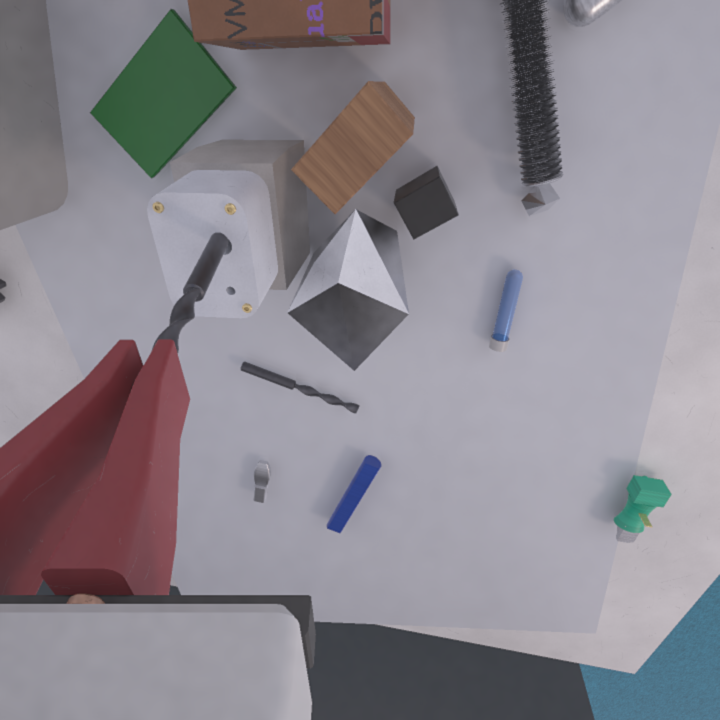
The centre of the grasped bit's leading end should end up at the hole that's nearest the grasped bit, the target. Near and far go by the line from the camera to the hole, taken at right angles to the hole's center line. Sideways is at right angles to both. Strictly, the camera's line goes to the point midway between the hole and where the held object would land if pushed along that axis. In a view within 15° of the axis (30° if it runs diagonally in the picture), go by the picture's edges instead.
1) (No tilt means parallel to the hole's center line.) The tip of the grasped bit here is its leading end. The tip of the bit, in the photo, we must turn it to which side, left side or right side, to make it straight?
right
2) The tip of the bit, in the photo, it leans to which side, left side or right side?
left
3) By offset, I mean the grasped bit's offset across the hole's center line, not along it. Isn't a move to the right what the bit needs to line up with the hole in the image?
Yes
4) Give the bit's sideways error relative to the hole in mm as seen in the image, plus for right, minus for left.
-2.0 mm
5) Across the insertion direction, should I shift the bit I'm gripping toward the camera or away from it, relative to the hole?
I should shift it away from the camera.
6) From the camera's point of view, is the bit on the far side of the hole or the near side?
The near side
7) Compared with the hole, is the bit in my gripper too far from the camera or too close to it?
It's too close to the camera.
